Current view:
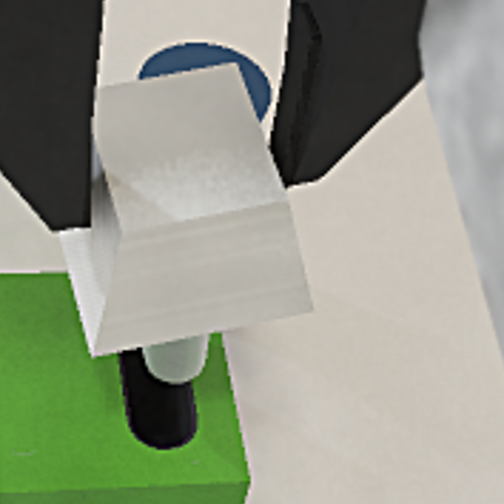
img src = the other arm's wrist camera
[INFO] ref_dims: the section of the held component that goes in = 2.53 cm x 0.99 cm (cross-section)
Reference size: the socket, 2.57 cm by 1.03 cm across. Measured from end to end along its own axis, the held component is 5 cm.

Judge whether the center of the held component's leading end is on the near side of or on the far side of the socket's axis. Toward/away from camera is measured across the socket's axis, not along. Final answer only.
Far side

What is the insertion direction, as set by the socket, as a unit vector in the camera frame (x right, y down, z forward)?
[-0.04, 0.66, 0.75]

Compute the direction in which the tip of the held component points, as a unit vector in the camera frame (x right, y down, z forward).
[0.02, 0.55, 0.84]

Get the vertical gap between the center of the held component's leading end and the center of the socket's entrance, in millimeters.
10.1

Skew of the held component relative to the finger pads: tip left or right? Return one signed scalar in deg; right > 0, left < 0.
0

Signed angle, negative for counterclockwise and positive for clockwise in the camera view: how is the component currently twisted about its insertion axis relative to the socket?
-8°

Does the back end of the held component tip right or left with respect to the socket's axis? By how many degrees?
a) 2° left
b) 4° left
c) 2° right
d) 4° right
a

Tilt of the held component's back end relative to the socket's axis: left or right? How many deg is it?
2° left

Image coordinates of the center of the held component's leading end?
[162, 318]

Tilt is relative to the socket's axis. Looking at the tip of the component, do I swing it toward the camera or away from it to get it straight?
Toward

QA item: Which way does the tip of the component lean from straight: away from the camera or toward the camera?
The tip leans 9° away from the camera.

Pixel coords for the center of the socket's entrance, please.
[156, 380]

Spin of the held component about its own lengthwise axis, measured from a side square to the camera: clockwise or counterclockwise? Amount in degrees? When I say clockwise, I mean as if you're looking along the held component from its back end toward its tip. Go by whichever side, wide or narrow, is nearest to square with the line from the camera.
20° counterclockwise

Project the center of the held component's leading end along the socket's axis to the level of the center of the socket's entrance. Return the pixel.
[156, 354]

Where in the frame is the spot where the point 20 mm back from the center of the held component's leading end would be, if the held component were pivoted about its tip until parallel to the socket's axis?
[176, 241]

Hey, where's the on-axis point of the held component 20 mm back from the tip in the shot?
[169, 256]
